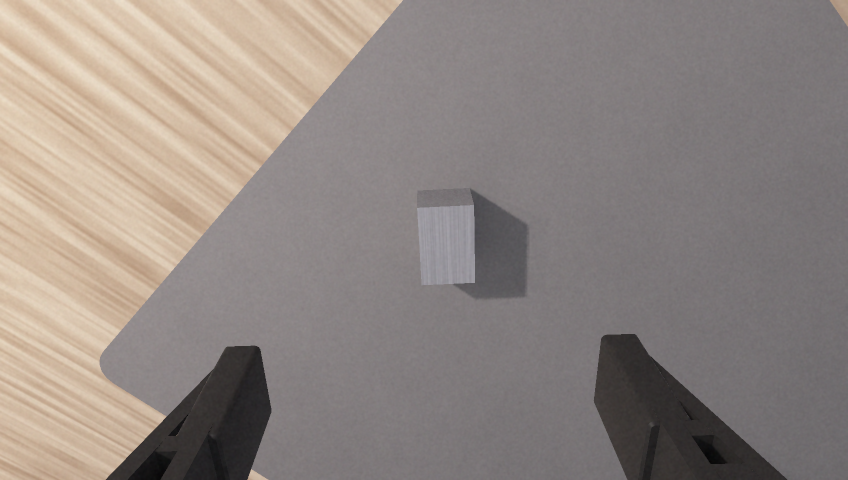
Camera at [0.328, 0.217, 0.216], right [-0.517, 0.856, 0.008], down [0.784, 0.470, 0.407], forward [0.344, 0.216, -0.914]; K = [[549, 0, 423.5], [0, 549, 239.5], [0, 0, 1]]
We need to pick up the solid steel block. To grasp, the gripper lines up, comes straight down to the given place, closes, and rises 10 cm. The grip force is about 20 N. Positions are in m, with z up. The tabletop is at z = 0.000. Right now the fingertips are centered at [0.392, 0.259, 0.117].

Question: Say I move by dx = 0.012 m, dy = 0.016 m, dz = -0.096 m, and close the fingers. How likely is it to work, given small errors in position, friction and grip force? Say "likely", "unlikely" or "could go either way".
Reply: could go either way

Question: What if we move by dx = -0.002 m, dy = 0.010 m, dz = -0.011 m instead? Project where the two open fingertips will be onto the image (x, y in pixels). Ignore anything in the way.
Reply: [320, 364] and [621, 354]

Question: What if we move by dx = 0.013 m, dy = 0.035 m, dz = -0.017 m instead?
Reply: [382, 425] and [650, 417]

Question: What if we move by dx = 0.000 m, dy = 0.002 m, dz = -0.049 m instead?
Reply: [313, 279] and [553, 271]
